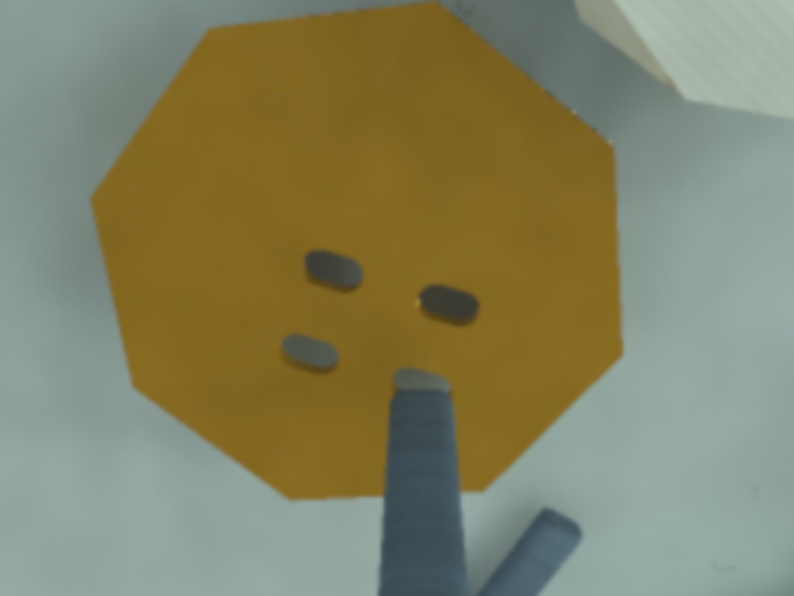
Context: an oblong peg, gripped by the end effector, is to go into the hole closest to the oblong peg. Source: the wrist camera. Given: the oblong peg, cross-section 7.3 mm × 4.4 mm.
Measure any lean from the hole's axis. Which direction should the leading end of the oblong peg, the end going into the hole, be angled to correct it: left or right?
right
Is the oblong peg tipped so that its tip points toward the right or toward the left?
Its tip points toward the left.
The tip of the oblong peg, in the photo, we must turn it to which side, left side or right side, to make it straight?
right
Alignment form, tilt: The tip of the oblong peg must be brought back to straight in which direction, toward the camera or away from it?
The tip must be brought back 1.5° toward the camera.
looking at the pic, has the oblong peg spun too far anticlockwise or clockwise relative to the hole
anticlockwise
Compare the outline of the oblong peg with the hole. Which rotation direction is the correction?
Clockwise
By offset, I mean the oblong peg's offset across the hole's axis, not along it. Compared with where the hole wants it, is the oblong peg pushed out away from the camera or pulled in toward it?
Pulled in
